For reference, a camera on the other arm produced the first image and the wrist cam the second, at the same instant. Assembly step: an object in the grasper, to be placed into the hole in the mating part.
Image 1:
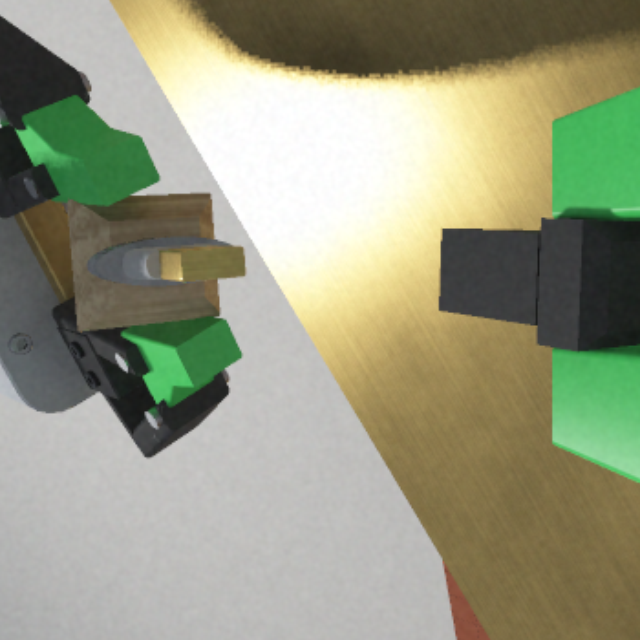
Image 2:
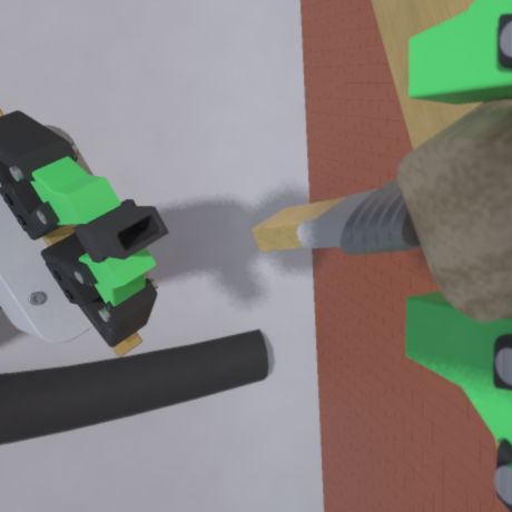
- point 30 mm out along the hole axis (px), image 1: (344,254)
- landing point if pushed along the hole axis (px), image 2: (132,221)

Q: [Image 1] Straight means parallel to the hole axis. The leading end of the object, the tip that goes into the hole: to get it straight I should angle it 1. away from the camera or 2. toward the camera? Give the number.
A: 1

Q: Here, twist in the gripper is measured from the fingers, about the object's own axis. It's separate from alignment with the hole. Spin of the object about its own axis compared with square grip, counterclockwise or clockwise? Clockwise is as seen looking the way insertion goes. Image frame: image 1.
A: counterclockwise

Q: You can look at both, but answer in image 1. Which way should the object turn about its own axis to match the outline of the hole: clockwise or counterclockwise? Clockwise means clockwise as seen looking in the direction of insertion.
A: counterclockwise

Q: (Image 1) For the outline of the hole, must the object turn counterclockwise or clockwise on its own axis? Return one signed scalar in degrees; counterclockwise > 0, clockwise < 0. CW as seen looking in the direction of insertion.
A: +4.7
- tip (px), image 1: (213,263)
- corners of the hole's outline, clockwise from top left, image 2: (117,234), (152,214), (161,230), (126,251)
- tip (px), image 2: (273,229)
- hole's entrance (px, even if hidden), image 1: (490,268)
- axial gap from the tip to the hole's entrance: 68.2 mm
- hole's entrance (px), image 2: (140,232)
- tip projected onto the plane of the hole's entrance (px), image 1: (488,300)
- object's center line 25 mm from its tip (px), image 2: (370,215)
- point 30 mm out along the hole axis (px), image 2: (191,236)
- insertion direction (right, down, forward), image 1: [0.69, 0.05, -0.73]

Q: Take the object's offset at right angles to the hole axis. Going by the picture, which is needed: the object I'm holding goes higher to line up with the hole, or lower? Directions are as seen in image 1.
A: higher

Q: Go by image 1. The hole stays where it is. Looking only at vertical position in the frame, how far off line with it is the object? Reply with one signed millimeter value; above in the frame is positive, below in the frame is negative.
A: -3.6 mm
